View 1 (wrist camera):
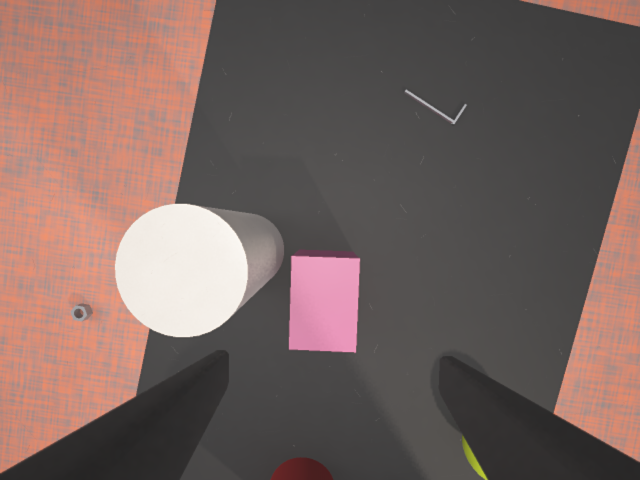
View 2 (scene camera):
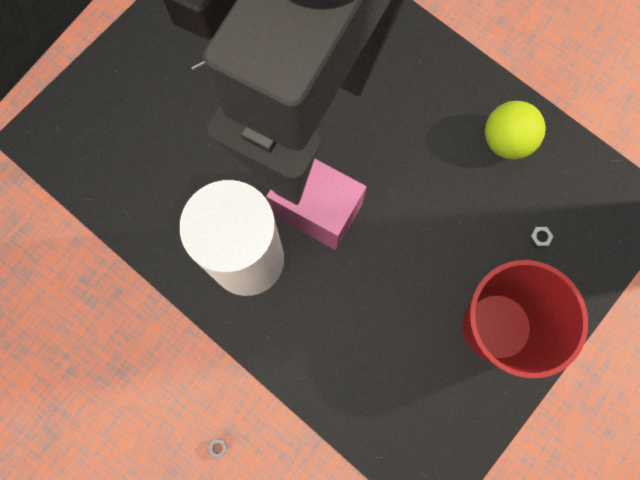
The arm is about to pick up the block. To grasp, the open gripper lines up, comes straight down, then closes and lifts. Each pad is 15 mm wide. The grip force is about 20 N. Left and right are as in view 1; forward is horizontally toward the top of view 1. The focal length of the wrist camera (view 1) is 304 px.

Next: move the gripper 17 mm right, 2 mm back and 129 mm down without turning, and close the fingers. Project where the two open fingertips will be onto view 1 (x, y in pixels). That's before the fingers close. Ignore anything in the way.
(302, 294) and (401, 296)

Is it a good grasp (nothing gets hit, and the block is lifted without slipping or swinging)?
No

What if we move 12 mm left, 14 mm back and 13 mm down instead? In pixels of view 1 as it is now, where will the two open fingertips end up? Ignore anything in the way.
(211, 386) and (398, 391)

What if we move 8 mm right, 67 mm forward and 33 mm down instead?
(266, 196) and (434, 198)
